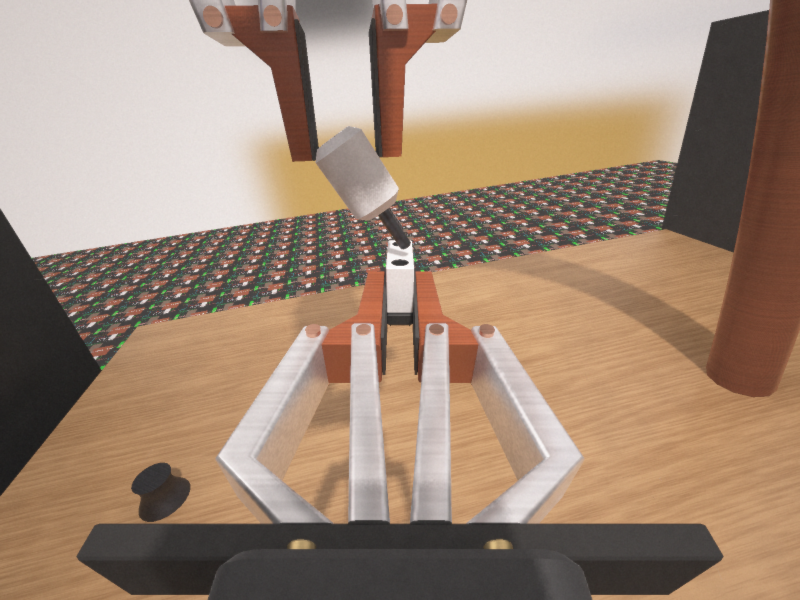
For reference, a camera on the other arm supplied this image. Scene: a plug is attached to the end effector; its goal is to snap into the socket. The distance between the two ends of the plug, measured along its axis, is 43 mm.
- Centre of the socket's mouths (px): (399, 252)
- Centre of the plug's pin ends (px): (402, 239)
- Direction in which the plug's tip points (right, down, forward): [0.54, 0.73, 0.43]
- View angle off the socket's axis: 69°
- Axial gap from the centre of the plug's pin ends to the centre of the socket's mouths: 3 mm
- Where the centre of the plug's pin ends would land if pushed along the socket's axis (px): (402, 247)
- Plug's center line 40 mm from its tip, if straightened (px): (403, 122)
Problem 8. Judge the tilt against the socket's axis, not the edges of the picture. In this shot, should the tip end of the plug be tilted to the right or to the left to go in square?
It should be tilted to the left.
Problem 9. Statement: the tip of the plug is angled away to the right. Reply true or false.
true
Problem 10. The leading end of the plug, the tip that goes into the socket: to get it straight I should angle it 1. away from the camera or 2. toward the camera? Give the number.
2
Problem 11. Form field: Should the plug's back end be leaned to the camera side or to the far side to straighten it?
The back end should be leaned 2° to the far side.
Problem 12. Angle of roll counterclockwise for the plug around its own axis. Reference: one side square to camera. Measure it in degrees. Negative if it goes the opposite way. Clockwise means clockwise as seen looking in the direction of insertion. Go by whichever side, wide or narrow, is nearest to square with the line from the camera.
-2
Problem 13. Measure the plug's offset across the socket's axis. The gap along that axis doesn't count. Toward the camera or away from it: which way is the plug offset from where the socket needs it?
Away
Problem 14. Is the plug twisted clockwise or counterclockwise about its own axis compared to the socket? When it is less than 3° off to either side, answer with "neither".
Counterclockwise
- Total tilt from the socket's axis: 33°
